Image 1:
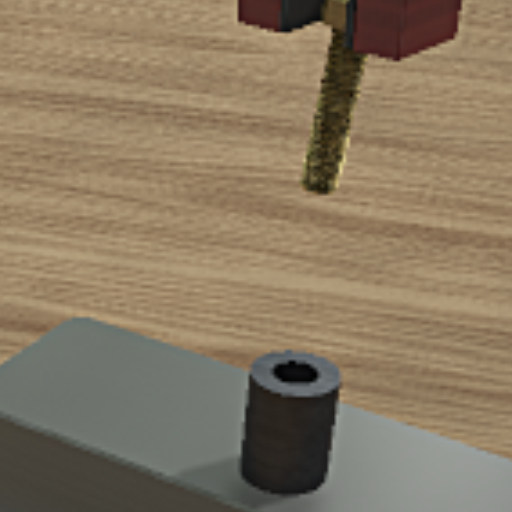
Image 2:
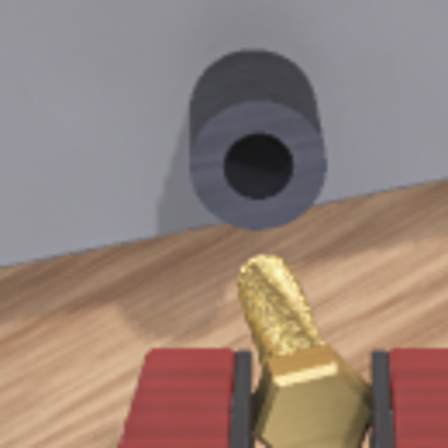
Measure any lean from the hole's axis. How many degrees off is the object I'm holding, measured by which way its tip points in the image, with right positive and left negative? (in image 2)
-6°
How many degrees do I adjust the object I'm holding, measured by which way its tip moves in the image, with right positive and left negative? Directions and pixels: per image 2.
6°
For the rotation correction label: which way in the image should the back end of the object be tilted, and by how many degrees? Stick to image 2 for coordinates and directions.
Left, 6°
